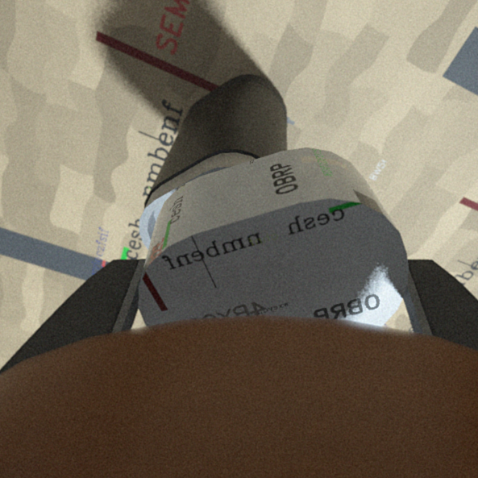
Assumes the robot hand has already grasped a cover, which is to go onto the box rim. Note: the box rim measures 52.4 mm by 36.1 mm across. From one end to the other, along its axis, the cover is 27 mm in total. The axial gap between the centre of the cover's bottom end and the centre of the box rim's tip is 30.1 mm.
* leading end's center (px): x=265, y=233
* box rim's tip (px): x=211, y=226
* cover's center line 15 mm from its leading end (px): x=271, y=266
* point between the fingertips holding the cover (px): x=272, y=264
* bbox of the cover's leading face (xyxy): [155, 147, 372, 301]
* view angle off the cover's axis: 32 degrees
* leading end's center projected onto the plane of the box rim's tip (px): x=269, y=178
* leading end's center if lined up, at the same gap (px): x=197, y=285
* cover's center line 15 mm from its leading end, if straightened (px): x=263, y=270

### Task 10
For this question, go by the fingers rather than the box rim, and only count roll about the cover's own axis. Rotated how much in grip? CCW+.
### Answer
+16°

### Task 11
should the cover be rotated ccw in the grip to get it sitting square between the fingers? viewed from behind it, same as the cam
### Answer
no

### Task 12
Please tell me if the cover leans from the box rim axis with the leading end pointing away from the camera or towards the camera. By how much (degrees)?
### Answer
5 degrees away

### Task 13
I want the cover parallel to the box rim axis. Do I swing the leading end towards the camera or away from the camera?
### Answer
towards

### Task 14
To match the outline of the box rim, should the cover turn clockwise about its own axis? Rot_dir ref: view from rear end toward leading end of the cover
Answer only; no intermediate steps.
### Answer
no

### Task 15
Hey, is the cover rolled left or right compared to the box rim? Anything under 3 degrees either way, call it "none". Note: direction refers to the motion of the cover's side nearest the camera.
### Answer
right

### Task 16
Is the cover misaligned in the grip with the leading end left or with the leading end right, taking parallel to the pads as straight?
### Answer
left

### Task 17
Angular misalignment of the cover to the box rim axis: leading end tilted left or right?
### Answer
left

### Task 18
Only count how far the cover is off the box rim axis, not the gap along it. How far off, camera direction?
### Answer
22 mm too close to the camera.

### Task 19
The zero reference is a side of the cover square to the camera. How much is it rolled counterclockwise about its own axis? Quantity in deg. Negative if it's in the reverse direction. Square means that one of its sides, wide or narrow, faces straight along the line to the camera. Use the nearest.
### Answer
9

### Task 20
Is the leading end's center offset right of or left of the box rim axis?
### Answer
right
